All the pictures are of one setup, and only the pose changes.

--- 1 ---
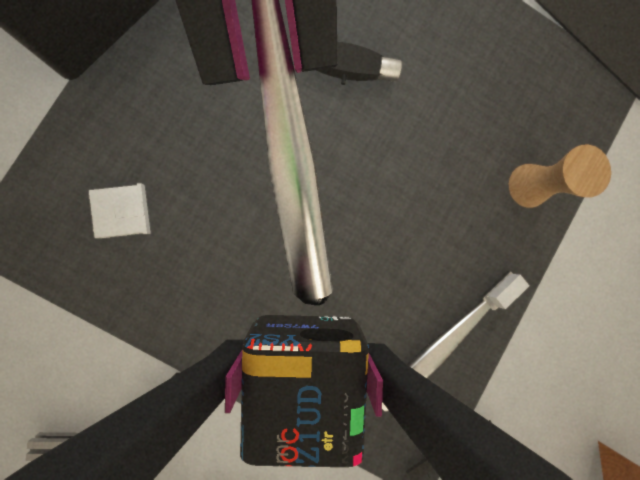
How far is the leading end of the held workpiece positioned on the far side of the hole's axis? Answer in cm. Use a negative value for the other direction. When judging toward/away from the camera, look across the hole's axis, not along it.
-0.28

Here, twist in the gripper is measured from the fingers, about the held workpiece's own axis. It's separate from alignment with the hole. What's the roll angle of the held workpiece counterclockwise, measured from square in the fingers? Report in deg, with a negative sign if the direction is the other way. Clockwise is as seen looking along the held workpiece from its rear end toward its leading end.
-29

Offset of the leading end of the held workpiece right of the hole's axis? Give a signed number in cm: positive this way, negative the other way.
-0.47
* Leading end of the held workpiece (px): (314, 300)
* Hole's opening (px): (326, 334)

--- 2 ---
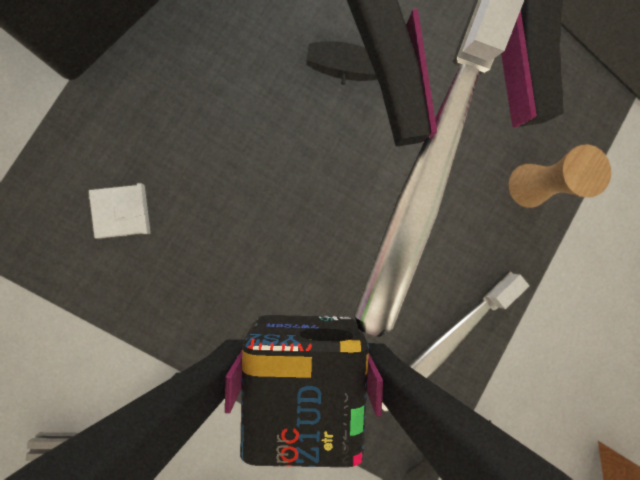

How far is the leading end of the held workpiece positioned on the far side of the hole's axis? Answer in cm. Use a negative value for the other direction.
+0.19

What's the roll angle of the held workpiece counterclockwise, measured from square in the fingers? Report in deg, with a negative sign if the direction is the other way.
-2

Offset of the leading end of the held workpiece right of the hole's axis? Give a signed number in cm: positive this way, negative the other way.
+1.47
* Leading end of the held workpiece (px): (369, 331)
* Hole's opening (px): (326, 334)

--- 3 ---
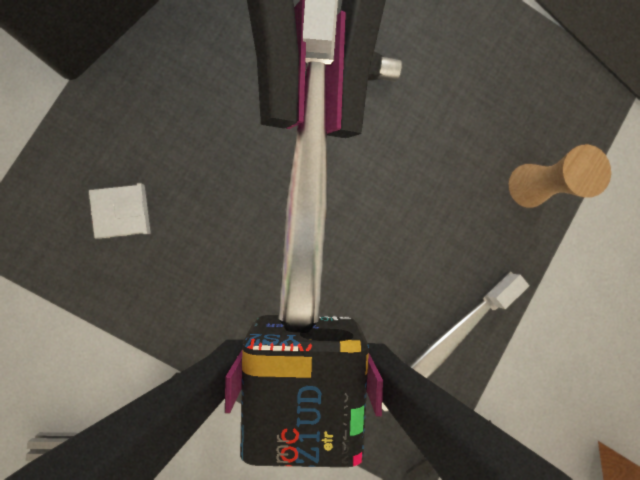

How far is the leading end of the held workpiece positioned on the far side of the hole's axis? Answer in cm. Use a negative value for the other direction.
+0.28

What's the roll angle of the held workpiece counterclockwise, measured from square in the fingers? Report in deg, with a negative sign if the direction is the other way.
-28

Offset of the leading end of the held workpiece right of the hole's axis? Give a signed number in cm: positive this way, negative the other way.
-1.02
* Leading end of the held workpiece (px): (297, 330)
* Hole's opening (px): (326, 334)

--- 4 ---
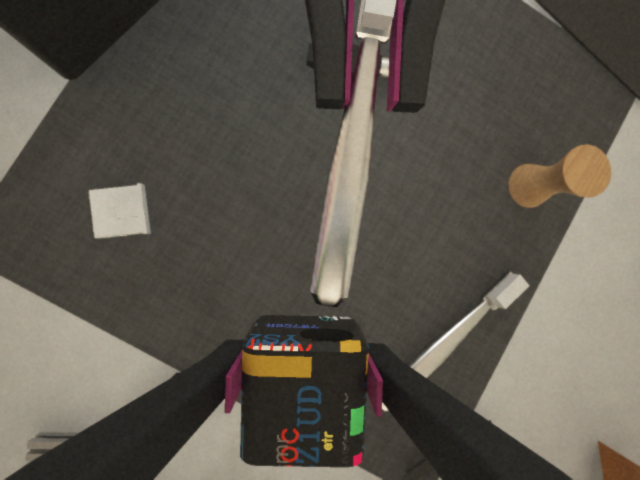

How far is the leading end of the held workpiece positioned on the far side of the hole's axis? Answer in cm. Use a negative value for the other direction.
+0.54

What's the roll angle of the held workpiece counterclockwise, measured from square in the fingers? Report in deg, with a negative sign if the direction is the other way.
0

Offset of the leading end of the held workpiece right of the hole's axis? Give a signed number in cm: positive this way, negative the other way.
-0.04
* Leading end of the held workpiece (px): (326, 304)
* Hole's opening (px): (326, 334)
